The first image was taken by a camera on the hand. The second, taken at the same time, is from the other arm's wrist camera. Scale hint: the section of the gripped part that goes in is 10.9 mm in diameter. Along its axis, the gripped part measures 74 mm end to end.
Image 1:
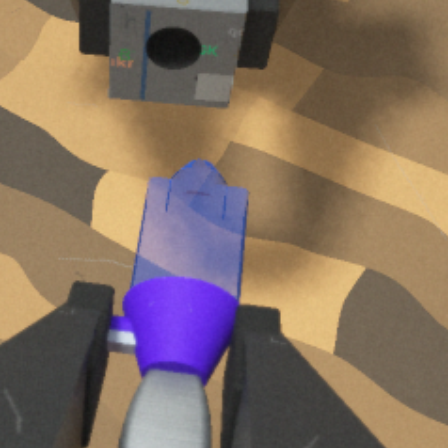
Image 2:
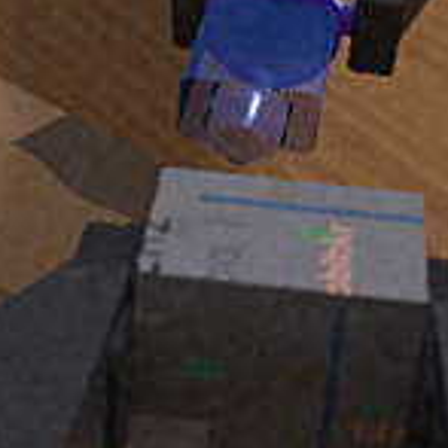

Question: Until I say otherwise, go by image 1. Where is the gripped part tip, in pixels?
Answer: (200, 169)
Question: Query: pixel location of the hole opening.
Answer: (173, 48)
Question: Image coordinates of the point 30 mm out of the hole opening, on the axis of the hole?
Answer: (163, 161)
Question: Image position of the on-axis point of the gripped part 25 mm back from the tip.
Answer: (186, 275)
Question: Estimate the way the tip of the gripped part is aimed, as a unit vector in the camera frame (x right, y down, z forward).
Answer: [0.15, -0.82, 0.55]
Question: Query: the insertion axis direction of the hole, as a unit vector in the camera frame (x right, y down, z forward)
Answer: [0.10, -0.85, 0.51]
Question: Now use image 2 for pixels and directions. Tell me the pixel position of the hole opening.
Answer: (284, 266)
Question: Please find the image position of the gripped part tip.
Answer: (239, 145)
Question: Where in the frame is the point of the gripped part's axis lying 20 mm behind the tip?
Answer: (260, 69)
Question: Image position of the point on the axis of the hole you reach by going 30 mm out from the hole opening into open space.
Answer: (298, 133)
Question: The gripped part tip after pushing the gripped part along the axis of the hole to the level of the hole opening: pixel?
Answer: (216, 275)
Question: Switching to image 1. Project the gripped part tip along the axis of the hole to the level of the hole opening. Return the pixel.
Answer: (207, 59)
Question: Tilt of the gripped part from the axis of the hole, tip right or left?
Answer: Right
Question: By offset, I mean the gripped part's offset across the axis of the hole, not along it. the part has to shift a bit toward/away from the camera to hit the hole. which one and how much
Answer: toward, 2 mm
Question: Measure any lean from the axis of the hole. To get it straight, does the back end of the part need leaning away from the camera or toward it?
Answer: Away from the camera
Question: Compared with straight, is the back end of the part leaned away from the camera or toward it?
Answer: Toward the camera
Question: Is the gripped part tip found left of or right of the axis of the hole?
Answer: Right
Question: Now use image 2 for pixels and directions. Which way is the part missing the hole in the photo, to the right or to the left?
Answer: It's missing it to the left.
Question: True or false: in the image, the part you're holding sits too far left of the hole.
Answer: True
